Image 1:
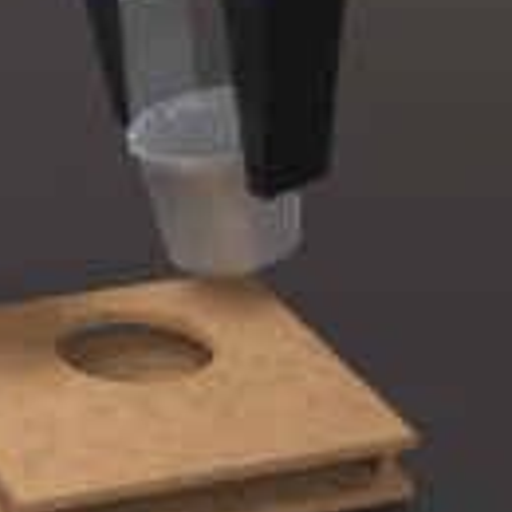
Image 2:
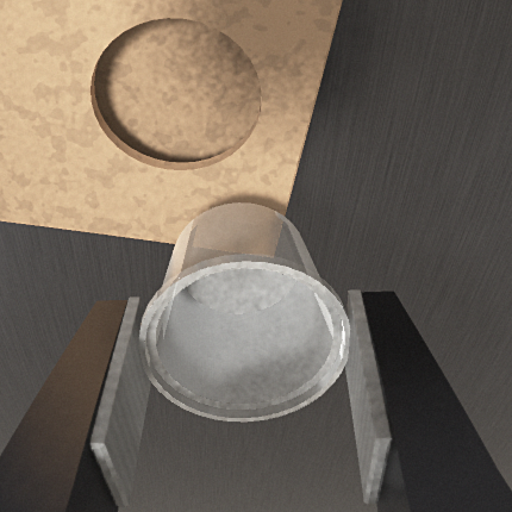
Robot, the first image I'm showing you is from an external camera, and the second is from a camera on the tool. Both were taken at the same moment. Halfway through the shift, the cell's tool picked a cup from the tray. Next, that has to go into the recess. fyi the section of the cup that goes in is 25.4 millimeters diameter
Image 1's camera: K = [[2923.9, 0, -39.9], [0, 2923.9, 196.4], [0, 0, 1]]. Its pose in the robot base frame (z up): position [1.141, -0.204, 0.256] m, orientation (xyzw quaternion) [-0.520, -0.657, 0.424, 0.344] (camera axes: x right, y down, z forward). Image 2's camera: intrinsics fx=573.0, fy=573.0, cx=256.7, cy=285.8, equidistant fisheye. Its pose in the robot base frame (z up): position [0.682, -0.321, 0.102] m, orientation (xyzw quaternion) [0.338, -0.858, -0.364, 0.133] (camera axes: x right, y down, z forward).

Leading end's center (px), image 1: (233, 242)
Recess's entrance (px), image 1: (134, 346)
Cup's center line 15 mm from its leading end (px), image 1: (222, 172)
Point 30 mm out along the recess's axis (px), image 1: (140, 197)
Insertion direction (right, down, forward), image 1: [-0.01, 0.91, 0.40]
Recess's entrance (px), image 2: (174, 99)
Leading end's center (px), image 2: (239, 262)
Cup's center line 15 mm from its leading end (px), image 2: (242, 311)
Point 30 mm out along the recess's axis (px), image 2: (144, 203)
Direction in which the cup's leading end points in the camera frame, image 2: [-0.06, -0.58, 0.81]
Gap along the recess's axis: 10 mm
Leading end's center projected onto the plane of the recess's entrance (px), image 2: (241, 228)
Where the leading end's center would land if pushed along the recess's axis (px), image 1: (230, 290)
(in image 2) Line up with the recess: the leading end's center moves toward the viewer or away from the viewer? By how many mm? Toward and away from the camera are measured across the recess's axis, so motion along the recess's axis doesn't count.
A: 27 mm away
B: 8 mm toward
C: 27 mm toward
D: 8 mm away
C
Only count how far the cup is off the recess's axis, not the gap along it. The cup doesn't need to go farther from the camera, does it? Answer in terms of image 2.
No, it doesn't.
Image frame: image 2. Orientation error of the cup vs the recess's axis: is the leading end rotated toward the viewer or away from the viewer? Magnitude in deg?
Away, 11°
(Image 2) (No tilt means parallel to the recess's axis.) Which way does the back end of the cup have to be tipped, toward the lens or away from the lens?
Away from the lens
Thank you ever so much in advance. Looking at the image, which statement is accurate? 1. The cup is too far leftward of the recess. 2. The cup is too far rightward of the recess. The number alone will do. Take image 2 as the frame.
2
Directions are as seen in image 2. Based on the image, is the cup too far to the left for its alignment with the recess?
No
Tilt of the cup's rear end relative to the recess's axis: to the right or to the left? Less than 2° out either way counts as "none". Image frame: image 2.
Right
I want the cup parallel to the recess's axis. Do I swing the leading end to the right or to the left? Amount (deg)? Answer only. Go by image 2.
Right, 3°
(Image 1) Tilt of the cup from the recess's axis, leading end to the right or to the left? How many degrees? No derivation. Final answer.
Right, 11°
